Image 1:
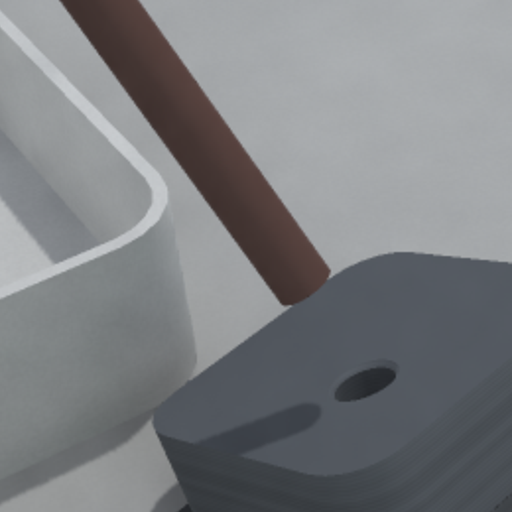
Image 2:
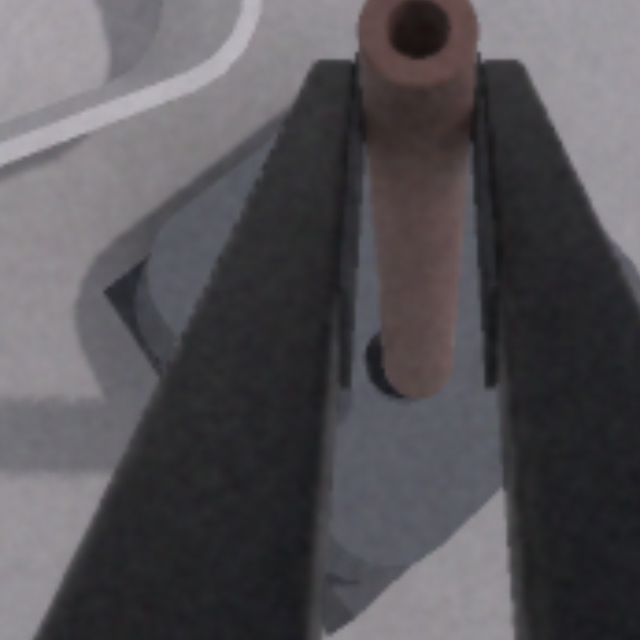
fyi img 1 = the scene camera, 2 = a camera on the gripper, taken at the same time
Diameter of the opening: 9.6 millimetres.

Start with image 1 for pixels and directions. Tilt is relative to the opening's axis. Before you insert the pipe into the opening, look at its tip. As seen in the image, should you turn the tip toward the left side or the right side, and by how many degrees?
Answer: The left side, 13 degrees
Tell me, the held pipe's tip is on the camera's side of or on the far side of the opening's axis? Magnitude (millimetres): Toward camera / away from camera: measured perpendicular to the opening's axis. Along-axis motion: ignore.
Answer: 4.2 mm to the camera's side
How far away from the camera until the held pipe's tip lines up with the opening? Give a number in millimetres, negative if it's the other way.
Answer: 4.2
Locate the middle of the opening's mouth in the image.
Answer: [363, 380]
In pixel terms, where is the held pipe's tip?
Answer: [305, 286]
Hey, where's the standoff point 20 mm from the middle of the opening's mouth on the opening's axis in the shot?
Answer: [315, 263]
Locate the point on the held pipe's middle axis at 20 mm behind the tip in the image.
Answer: [225, 175]
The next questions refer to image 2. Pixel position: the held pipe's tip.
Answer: [418, 362]
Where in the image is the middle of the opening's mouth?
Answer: [401, 359]
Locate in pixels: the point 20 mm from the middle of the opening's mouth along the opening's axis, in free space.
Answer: [435, 324]
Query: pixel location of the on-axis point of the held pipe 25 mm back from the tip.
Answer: [418, 316]
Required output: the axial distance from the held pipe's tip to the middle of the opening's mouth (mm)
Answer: 19.0
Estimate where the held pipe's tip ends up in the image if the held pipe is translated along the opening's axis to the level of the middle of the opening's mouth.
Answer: [386, 393]
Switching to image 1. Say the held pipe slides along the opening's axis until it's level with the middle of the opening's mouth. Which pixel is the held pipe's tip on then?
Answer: [351, 398]
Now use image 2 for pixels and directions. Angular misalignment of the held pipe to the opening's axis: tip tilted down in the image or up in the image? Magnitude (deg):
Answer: 1 deg up
